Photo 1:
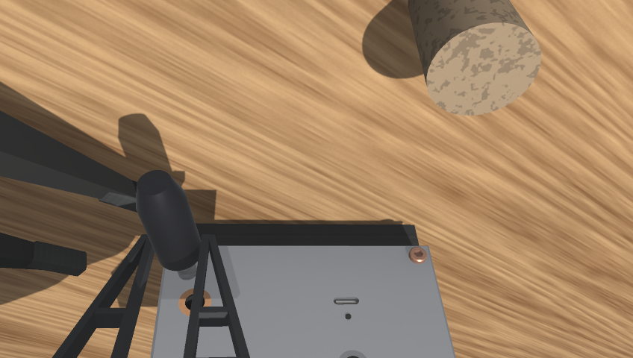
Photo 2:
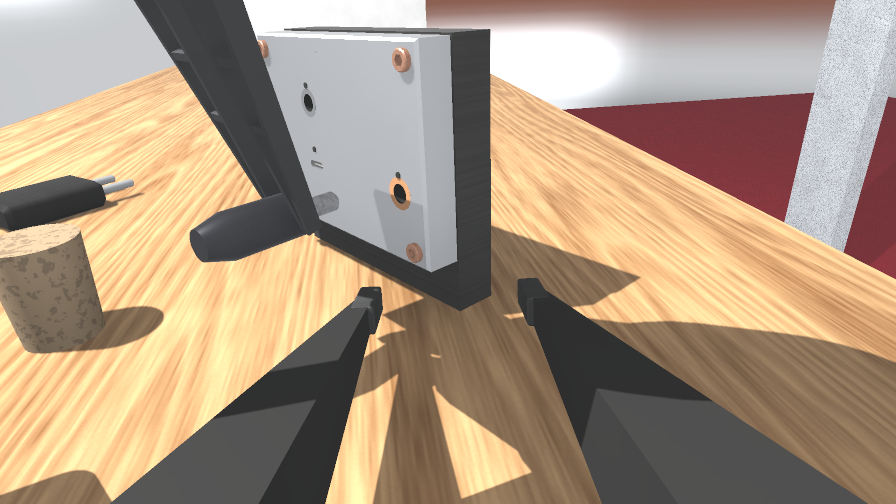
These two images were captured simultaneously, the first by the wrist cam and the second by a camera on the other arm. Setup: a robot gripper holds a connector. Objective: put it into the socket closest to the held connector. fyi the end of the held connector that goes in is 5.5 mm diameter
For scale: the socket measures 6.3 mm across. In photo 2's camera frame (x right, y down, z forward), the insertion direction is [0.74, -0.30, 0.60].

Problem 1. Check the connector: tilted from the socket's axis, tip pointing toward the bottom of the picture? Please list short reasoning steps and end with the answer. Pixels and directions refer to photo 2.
Tip at [334, 200]
30 mm back along its center line: [237, 233]
If it were straight, that would be at [229, 230]
The difference has a component of 4.7 px toward the bottom of the picture
At about 4.15 px/mm, that's 4.7 / 4.15 = 1.1 mm
Its back end leans asin(1.1 / 30) = 2° that way, so its tip points toward the top of the picture
=> no
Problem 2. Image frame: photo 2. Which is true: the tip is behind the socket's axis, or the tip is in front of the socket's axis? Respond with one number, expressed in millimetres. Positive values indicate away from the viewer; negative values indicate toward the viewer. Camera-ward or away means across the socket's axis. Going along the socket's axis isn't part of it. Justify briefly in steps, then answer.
Photo 2: tip at [334, 200], socket at [399, 193]
Photo 1: tip at [188, 273], socket at [194, 302]
Let g be the gap along the axis, d the offset away from photo 2's camera, and s the offset downward in photo 2
s ≈ -3.6 mm
In photo 2 it looks 17.8 mm out along the axis: 0.82 g + 0.57 d + 0.01 s = 17.8
In photo 1 it looks -0.7 mm across the axis (right is positive): 0.98 d - 0.19 s = -0.7
Solving: g = 22.7 mm, d = -1.4 mm
=> -1.4
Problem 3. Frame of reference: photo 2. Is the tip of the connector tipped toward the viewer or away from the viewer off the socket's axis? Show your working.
If it were straight, the connector would be seen about 62° from end-on
It's seen about 55° from end-on
Its back end leans 62 - 55 = 7° toward the viewer, so its tip points away from the viewer
=> away
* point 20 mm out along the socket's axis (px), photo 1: [190, 267]
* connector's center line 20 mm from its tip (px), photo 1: [172, 232]
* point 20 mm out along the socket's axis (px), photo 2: [344, 210]
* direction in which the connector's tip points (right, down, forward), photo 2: [0.65, -0.33, 0.69]
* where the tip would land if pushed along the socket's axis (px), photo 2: [399, 181]
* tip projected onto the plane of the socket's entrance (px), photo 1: [193, 312]
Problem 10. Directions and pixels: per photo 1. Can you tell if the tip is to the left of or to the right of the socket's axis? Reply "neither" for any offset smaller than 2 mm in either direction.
neither
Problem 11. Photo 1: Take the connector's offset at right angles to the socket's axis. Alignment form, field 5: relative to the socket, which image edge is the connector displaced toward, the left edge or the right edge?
Left edge
